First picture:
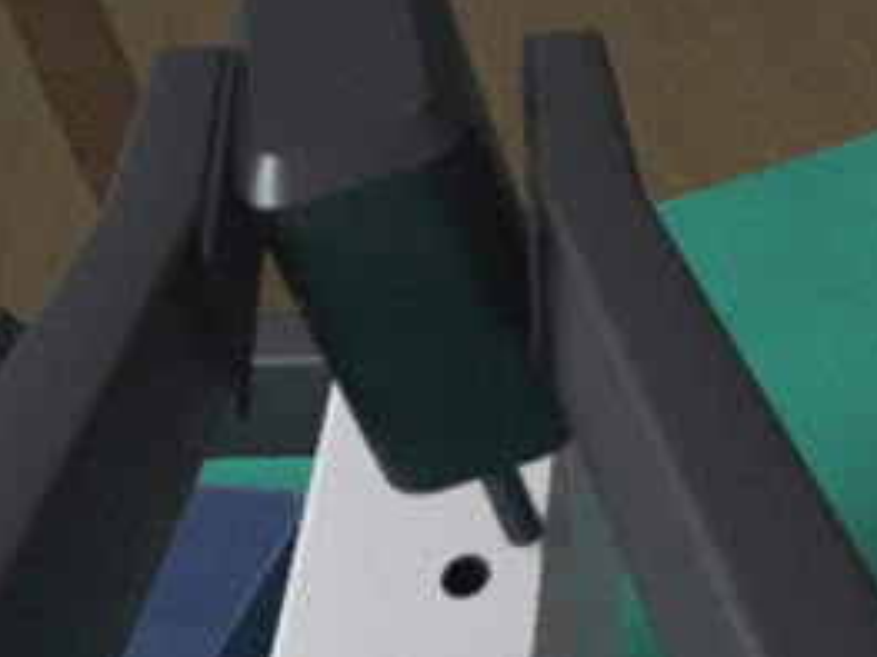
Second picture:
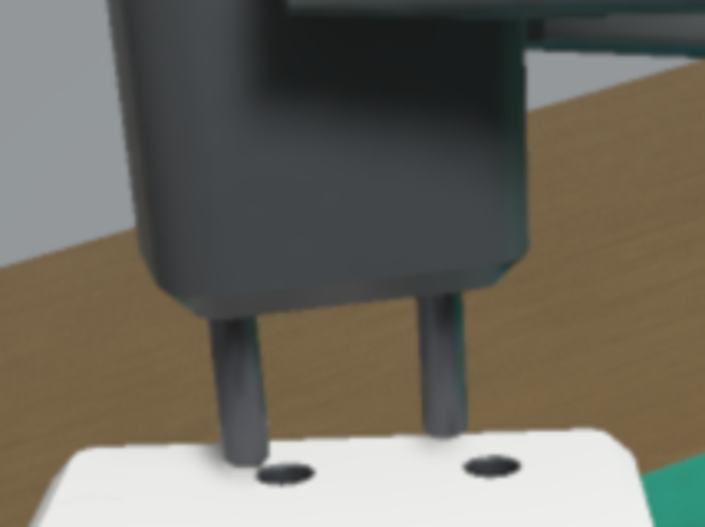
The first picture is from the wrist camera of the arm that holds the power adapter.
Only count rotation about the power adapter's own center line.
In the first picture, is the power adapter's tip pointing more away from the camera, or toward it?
Away
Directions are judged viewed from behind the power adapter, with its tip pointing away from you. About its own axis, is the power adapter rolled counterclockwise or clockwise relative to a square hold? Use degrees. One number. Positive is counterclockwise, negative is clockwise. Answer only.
8
